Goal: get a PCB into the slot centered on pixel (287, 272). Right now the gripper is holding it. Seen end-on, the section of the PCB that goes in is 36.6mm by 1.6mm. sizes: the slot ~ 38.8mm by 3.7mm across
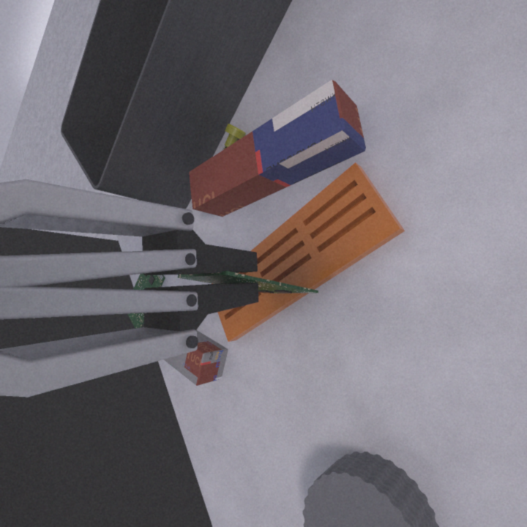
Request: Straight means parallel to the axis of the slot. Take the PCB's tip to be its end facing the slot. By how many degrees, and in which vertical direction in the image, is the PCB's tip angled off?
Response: 6° down

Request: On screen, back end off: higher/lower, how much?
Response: Higher, 6°

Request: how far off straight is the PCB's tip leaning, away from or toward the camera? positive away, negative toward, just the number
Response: -4°

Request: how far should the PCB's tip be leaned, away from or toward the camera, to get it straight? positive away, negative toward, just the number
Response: +4°

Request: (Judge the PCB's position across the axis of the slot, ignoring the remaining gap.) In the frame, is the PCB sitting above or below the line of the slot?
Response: Below

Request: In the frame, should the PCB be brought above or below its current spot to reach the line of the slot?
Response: Above

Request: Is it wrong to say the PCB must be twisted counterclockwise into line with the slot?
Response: No

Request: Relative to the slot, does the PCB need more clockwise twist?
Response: No.

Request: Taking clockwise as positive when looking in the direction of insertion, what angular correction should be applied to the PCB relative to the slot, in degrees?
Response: -29°

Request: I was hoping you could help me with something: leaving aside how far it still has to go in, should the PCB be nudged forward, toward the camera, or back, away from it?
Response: back

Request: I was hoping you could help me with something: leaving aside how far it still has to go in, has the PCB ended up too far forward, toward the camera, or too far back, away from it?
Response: forward

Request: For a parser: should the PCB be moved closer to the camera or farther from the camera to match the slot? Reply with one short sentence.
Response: It should be moved farther from the camera.
